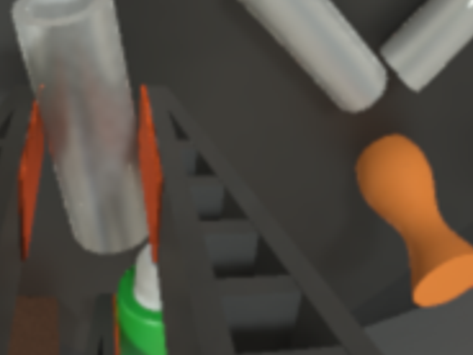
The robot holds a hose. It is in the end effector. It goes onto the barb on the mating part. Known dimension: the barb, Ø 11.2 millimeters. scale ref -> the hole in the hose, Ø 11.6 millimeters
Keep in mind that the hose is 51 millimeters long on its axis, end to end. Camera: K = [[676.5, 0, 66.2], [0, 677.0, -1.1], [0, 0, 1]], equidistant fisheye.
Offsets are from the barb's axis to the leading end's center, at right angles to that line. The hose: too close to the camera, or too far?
Too close
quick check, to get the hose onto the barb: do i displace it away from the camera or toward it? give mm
away from the camera, 2.0 mm
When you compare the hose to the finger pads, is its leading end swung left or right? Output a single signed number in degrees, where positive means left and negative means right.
-11
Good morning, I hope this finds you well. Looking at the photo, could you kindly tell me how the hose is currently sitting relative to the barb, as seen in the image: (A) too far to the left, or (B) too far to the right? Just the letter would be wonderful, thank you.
A
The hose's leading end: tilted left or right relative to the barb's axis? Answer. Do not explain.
Right
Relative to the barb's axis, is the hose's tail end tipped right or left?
Left
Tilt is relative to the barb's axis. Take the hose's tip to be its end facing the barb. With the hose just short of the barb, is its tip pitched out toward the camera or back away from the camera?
Out toward the camera
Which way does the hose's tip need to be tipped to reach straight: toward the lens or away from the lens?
Away from the lens, by 3°.
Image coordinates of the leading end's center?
[113, 224]
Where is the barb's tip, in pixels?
[163, 254]
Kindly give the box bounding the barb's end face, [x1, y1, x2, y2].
[143, 239, 183, 270]
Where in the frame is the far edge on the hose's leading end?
[117, 196]
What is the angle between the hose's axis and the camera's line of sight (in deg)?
45°
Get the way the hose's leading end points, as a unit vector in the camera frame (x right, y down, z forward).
[0.20, 0.88, 0.43]
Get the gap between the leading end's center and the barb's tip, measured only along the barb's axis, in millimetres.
11.1 mm
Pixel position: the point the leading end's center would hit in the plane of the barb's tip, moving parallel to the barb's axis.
[111, 257]
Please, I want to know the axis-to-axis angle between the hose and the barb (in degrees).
12°
